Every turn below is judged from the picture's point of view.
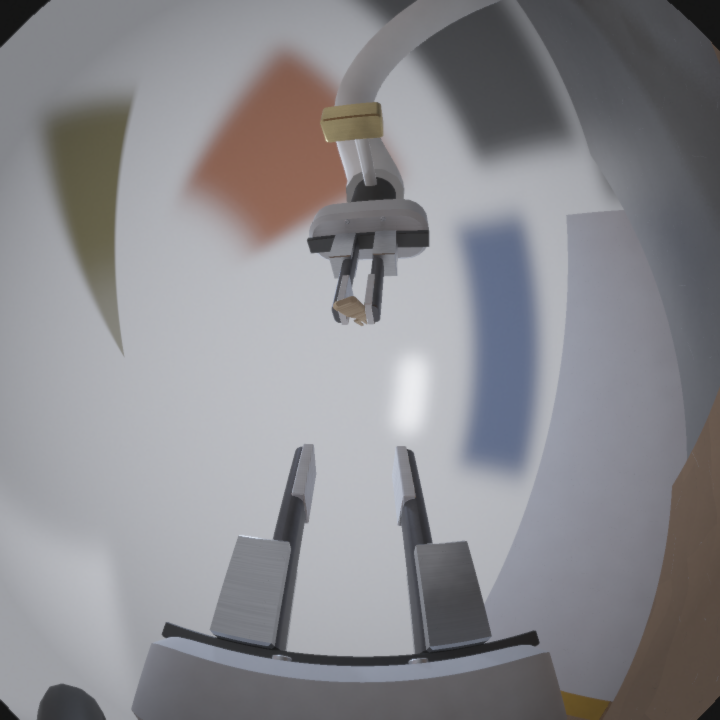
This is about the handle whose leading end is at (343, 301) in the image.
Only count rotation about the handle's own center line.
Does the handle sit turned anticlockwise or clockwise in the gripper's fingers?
anticlockwise

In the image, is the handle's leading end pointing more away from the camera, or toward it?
toward

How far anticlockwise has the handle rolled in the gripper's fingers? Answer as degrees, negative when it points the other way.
18
